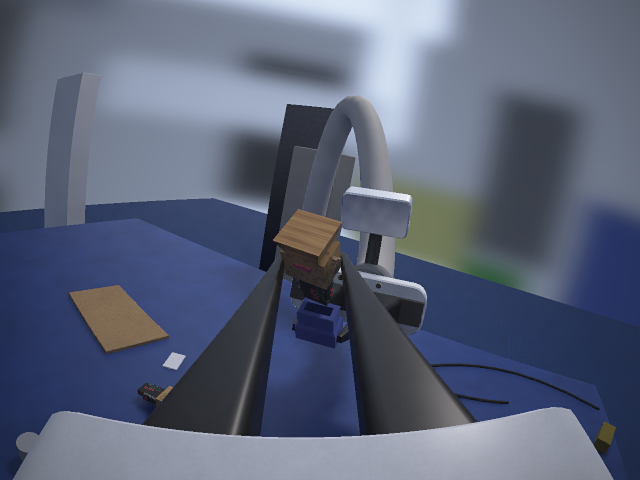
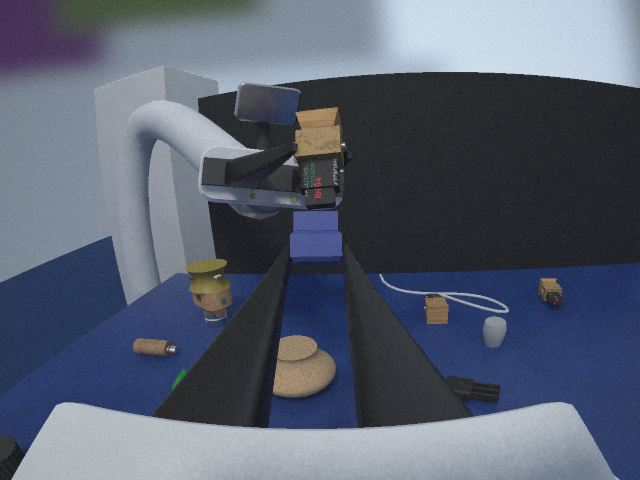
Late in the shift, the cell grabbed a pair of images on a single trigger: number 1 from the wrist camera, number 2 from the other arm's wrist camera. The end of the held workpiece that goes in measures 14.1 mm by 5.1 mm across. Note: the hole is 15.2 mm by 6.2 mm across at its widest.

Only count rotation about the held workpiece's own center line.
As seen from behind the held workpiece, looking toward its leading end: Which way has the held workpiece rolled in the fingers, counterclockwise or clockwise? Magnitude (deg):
clockwise, 29 degrees
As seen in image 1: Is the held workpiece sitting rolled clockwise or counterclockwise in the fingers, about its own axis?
clockwise
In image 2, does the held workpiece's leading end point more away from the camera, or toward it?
toward
